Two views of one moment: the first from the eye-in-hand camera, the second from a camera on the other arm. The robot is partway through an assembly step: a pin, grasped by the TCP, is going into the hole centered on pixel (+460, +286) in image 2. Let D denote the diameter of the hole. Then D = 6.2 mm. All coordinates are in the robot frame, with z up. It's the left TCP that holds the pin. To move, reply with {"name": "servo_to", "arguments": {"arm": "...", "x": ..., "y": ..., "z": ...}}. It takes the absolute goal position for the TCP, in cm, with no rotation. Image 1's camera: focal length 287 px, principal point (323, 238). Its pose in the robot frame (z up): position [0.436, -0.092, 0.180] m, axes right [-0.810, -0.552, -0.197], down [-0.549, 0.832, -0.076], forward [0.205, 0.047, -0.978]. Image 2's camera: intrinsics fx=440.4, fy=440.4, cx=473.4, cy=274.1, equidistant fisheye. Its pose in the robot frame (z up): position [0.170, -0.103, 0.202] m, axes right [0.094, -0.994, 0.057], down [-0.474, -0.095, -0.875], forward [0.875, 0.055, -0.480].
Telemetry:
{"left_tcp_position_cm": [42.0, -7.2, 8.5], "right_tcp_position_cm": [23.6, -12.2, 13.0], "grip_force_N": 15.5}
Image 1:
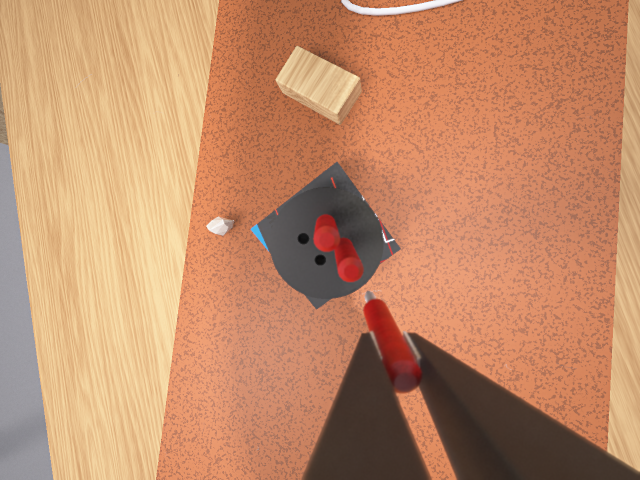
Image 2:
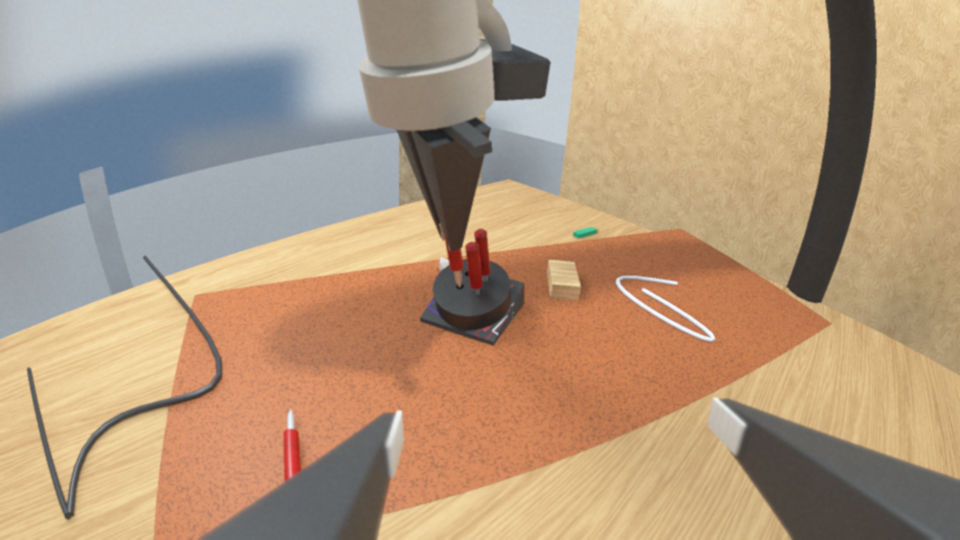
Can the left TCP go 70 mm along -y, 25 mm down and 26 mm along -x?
{"name": "servo_to", "arguments": {"arm": "left", "x": 39.4, "y": -14.2, "z": 6.0}}
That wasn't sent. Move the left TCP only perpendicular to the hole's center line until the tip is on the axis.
{"name": "servo_to", "arguments": {"arm": "left", "x": 44.2, "y": -6.7, "z": 9.1}}
